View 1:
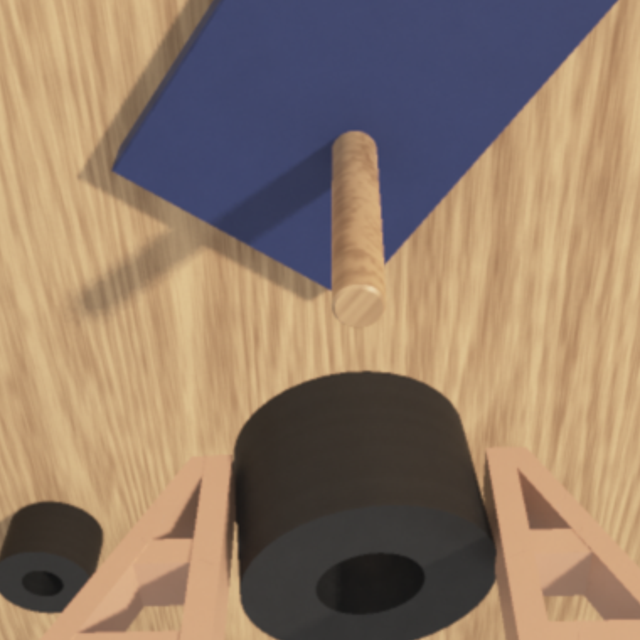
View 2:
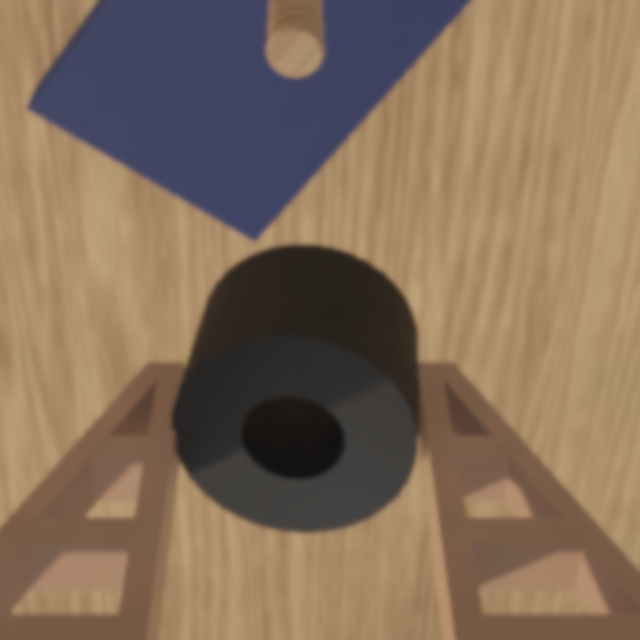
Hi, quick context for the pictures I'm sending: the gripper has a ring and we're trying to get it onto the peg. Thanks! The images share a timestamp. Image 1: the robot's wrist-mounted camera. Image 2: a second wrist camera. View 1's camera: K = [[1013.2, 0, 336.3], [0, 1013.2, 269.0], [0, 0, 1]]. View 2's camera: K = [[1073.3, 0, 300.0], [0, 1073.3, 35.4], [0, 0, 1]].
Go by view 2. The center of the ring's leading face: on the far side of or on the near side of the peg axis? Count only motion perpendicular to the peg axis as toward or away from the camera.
far side

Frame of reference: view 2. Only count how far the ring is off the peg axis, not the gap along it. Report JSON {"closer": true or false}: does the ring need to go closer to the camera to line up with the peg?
{"closer": true}

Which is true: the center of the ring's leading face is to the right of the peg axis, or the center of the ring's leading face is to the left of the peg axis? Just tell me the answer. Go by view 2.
right

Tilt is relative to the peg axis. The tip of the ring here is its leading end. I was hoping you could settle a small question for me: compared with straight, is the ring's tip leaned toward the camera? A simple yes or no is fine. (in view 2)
No

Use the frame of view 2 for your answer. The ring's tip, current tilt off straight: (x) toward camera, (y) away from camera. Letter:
y

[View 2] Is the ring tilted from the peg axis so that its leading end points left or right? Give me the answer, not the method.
right

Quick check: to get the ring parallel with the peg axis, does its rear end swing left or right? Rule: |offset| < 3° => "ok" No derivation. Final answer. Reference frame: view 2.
right
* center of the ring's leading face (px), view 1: (349, 449)
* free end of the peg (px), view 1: (359, 308)
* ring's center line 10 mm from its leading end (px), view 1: (360, 520)
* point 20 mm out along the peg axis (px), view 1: (361, 392)
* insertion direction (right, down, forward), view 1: [0.00, -0.59, 0.81]
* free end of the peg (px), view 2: (295, 53)
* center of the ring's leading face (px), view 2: (309, 335)
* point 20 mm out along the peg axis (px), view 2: (295, 120)
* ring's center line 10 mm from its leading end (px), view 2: (300, 389)
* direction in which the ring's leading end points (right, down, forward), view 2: [0.11, -0.37, 0.92]
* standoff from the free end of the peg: 46.3 mm
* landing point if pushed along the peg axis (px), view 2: (306, 136)
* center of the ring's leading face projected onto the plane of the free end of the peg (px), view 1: (345, 230)

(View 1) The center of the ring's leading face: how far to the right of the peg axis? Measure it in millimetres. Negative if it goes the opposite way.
-1.8

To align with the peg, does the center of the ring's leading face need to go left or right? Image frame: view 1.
right
